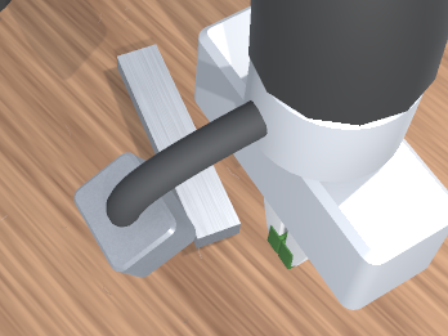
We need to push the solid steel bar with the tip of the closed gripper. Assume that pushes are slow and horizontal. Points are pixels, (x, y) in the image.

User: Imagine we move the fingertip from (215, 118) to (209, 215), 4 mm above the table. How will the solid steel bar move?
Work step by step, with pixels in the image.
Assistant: In the image, it goes mostly down.
The center of mass is at (175, 141).
The push's line passes right of the center of mass.
Pushing down, right of the center of mass, turns it clockwise.
Answer: It slides, and turns clockwise by about 10° (seen from above).
